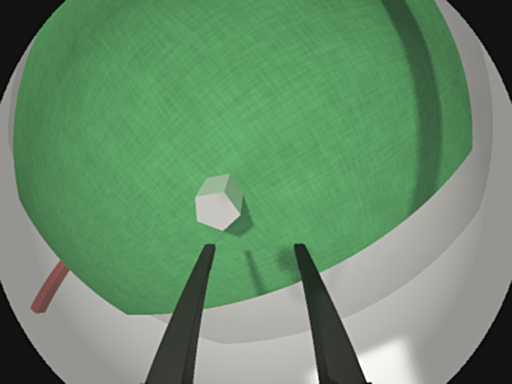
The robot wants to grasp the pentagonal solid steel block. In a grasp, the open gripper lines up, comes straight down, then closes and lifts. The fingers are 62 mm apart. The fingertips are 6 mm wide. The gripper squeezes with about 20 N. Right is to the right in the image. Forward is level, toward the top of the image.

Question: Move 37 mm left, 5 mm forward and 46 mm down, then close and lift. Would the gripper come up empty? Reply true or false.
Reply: false

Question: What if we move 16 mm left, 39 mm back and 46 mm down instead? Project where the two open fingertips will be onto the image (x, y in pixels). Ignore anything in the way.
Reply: (214, 239) and (268, 240)

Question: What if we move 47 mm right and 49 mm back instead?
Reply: (271, 279) and (329, 273)

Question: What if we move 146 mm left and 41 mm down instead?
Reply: (115, 210) and (150, 213)

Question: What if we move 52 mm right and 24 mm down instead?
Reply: (278, 226) and (340, 223)

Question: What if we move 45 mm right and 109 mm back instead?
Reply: (266, 303) and (314, 298)

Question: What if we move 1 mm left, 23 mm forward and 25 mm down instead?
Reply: (215, 204) and (290, 204)

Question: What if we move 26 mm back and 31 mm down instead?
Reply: (224, 241) and (285, 241)
